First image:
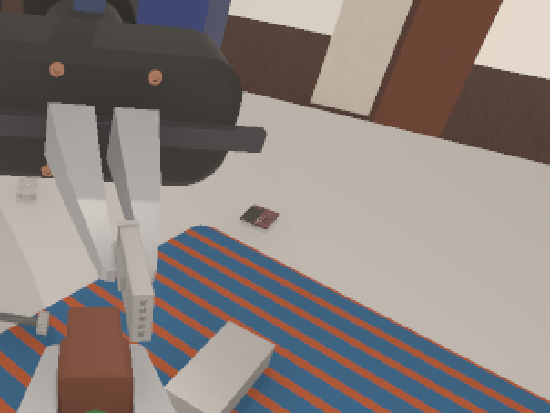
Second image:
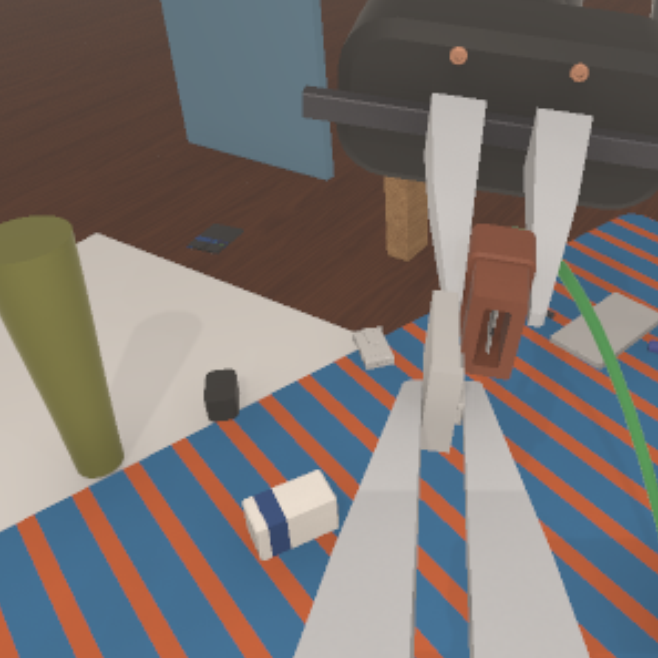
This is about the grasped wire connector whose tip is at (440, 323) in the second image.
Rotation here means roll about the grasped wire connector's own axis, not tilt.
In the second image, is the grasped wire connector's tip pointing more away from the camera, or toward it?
Away

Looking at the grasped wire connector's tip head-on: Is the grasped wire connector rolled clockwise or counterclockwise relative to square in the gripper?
Counterclockwise

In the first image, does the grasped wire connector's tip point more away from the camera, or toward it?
Toward

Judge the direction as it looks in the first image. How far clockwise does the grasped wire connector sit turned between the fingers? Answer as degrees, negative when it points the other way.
-7.7
